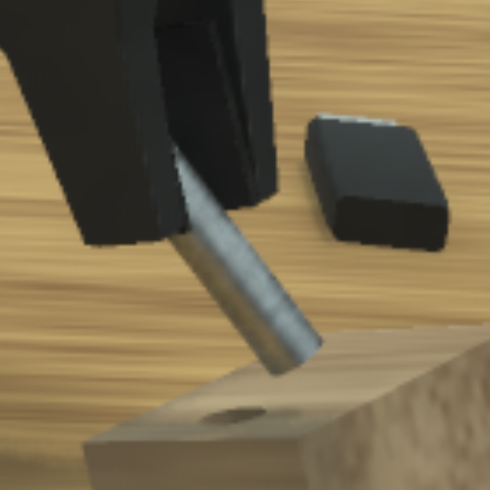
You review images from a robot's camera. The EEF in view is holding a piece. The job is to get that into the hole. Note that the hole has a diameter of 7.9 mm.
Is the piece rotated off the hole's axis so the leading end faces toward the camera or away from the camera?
away

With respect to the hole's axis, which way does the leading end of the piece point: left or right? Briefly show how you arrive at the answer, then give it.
Leading end at [296, 357]
10 mm back along its center line: [243, 286]
If it were straight, that would be at [276, 271]
The difference has a component of 36.4 px left
At about 8.96 px/mm, that's 36.4 / 8.96 = 4.1 mm
Its tail end leans asin(4.1 / 10) = 24° that way, so its leading end points right
Answer: right

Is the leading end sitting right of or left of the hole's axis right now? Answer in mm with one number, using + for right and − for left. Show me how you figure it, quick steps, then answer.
Leading end at [296, 357], hole at [231, 416]
Gap along the axis ≈ 6.3 mm
Pushed straight in, it lands at [308, 411]
Its miss has a component of 77.3 px right
Scale that way ≈ 8.89 px/mm
Offset = 77.3 / 8.89 = 8.7 mm
Answer: 8.7

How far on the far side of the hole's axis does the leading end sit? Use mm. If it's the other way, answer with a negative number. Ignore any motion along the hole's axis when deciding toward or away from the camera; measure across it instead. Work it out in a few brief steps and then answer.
Leading end at [296, 357], hole at [231, 416]
Gap along the axis ≈ 6.3 mm
Pushed straight in, it lands at [308, 411]
Its miss has a component of 7.4 px toward the camera
Scale that way ≈ 1.85 px/mm
Offset = 7.4 / 1.85 = 4.0 mm
Answer: -4.0
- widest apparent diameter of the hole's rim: 69 px
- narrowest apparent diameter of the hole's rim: 14 px
